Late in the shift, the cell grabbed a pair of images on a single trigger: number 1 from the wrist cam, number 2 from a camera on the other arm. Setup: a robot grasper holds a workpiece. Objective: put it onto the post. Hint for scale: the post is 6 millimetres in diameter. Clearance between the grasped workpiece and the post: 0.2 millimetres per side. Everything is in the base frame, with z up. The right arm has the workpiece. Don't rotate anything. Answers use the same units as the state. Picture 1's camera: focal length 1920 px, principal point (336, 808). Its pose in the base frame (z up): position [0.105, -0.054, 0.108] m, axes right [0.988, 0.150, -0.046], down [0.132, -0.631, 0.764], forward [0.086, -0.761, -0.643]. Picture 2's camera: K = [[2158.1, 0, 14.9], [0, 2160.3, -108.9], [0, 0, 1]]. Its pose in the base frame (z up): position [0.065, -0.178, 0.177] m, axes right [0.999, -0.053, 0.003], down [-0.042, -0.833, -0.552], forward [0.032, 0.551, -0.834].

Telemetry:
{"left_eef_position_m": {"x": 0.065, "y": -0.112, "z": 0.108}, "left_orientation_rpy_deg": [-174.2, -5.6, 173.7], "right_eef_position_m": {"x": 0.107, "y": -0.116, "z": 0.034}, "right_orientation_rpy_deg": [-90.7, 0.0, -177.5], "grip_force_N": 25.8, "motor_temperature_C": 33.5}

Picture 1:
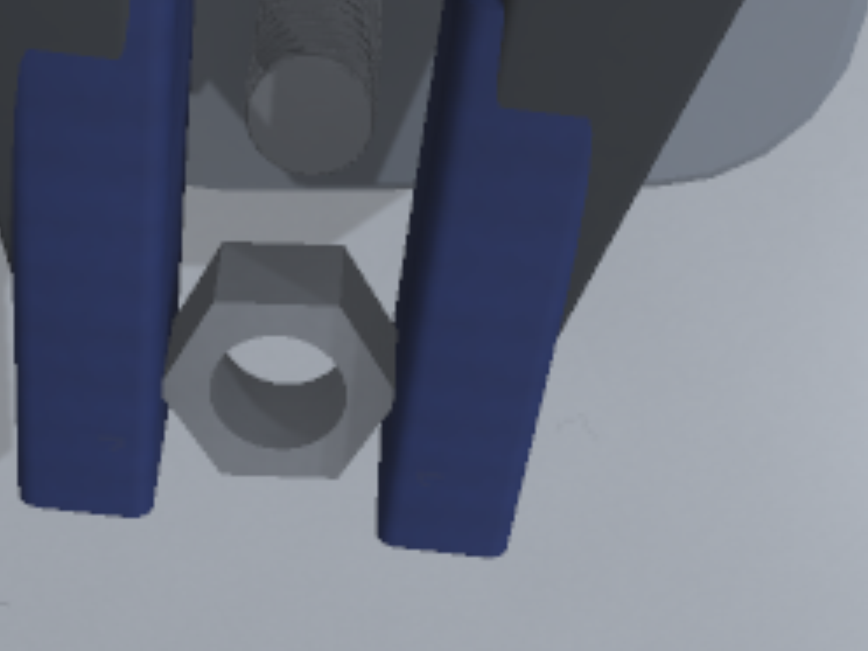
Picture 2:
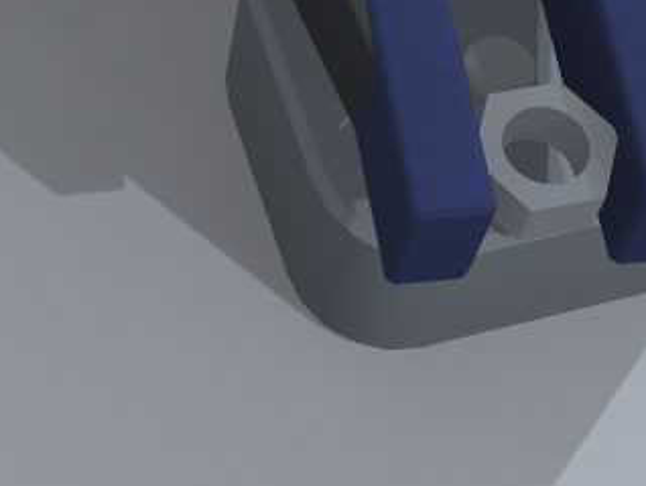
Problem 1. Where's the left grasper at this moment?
{"x": 0.065, "y": -0.112, "z": 0.108}
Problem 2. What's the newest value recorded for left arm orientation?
[-174.2, -5.6, 173.7]
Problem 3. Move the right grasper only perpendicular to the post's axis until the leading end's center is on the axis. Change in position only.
{"x": 0.000, "y": 0.010, "z": 0.000}
